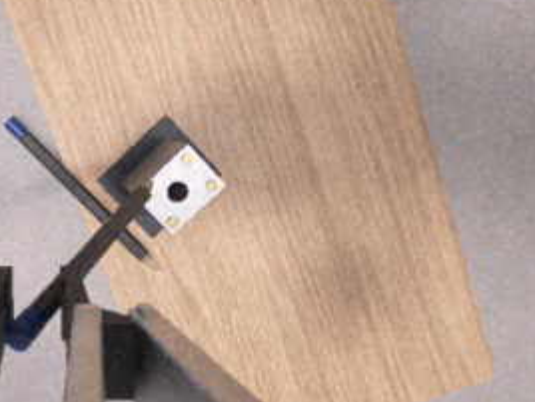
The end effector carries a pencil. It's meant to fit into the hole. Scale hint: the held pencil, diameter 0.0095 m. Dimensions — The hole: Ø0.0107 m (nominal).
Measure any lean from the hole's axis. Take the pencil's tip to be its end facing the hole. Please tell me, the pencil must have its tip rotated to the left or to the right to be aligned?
To the left.
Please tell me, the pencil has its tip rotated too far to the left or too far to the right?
Too far to the right.
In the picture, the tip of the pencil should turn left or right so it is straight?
left
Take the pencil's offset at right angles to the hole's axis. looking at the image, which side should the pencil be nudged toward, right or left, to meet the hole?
right
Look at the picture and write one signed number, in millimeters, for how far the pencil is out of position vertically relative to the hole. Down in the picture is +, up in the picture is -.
-6 mm
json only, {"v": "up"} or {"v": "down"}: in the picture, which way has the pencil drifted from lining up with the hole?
{"v": "up"}
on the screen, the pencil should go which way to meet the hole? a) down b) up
a
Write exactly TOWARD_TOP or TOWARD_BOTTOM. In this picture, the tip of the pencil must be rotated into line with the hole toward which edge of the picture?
TOWARD_BOTTOM
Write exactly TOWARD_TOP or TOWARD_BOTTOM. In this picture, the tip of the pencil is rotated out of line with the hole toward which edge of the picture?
TOWARD_TOP
